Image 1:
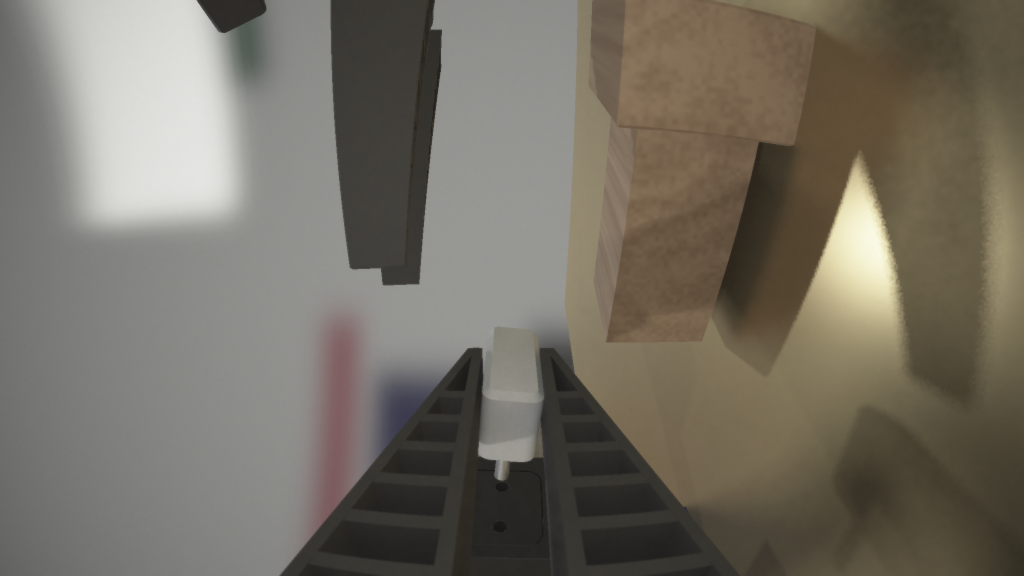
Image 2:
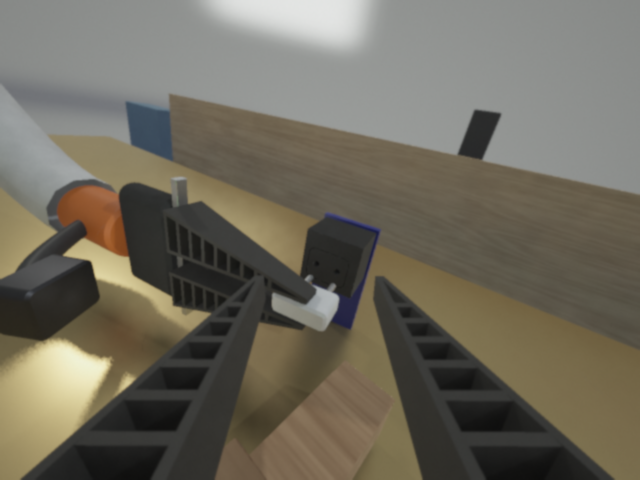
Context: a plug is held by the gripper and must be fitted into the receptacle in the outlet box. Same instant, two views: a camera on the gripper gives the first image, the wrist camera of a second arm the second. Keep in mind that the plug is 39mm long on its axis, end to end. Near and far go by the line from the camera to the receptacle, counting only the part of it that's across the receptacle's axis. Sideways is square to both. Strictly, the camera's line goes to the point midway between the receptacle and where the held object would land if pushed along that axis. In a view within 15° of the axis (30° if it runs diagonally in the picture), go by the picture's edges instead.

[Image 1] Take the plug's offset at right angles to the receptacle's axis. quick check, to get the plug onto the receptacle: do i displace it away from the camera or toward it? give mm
toward the camera, 5 mm

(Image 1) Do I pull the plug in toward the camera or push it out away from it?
Pull it in toward the camera, 5 mm.

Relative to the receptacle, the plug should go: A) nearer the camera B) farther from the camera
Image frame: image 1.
A

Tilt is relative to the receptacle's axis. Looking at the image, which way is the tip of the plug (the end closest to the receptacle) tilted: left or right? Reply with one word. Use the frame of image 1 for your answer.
left

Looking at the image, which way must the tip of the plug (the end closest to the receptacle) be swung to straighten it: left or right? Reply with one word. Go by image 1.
right

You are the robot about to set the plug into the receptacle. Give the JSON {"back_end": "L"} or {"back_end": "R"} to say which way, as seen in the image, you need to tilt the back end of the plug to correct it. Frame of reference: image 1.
{"back_end": "L"}
